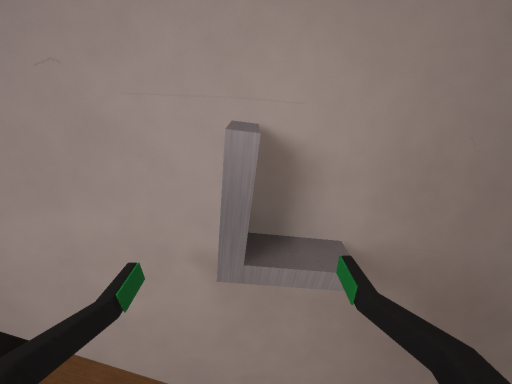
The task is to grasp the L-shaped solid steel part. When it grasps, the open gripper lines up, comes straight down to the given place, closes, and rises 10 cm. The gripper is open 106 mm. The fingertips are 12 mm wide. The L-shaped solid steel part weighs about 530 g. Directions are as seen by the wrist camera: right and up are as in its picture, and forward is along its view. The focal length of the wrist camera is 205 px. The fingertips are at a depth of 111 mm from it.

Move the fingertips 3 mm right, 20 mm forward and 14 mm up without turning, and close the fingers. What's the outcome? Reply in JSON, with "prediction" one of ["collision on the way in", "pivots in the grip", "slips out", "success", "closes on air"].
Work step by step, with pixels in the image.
Open fingertips: (165, 236) and (329, 231)
Their height above the table: 8 mm
Way in: clear.
The fingers overlap it by 22 mm from their tips.
Width at the pads: 26 mm
Once gripped, the pads press on it head-on.
Weight: about 530 g
Center of mass: (265, 231), 19 mm horizontally from the middle of where it's gripped
The pads can hold that.
Answer: {"prediction": "success"}

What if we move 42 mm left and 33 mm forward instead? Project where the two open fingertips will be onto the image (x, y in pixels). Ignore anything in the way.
(109, 252) and (259, 247)

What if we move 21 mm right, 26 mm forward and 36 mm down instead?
(195, 309) and (354, 304)
